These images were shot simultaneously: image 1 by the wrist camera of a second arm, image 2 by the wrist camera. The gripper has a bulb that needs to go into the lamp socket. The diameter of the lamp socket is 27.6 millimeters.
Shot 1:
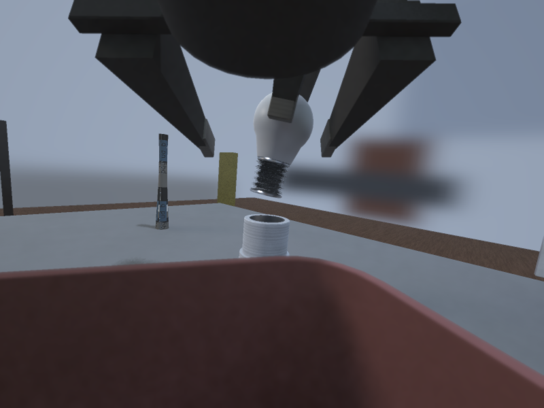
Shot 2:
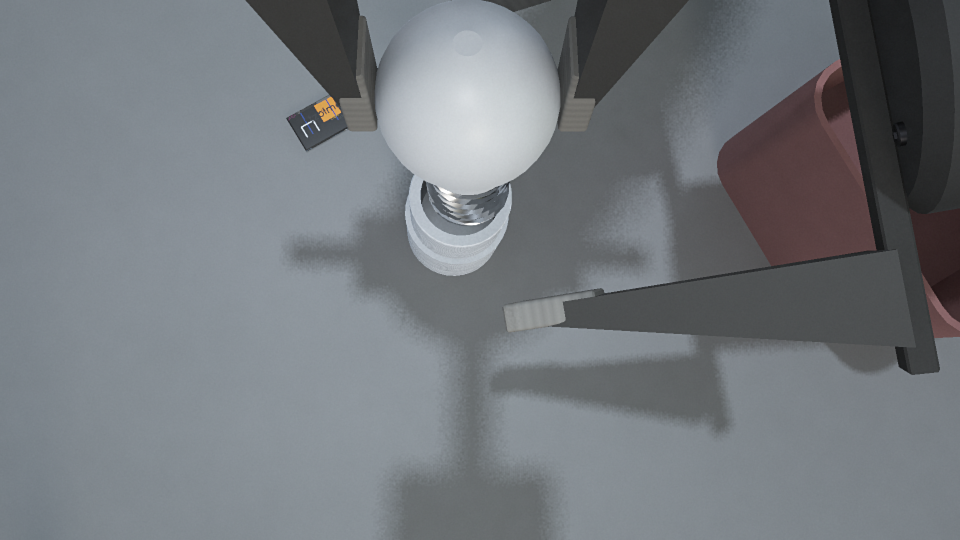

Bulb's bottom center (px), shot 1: x=265, y=194
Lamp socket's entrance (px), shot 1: x=267, y=218
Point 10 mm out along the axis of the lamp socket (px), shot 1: x=268, y=205
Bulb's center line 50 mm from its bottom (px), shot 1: x=281, y=128
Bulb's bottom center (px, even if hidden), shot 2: x=467, y=189
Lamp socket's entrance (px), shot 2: x=460, y=195
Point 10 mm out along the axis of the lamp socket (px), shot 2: x=462, y=188
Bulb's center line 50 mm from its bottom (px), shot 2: x=467, y=107
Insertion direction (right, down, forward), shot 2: [-0.08, 0.13, 0.99]
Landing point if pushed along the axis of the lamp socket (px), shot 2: x=464, y=203
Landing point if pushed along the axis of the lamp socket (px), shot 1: x=263, y=218

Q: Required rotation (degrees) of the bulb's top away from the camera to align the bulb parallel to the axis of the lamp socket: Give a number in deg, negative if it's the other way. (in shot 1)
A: -2

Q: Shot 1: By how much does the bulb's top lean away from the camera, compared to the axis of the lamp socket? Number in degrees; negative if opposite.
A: +2

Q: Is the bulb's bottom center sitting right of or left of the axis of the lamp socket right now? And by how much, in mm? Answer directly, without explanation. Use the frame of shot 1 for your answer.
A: Left, 2.7 mm

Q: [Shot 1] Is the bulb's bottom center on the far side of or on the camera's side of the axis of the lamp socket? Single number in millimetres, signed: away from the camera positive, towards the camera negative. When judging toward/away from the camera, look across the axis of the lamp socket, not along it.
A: -0.8

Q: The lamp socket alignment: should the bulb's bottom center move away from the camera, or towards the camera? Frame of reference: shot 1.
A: Away

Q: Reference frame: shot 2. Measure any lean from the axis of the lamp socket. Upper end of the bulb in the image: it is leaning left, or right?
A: left

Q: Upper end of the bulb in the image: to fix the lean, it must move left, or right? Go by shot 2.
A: right
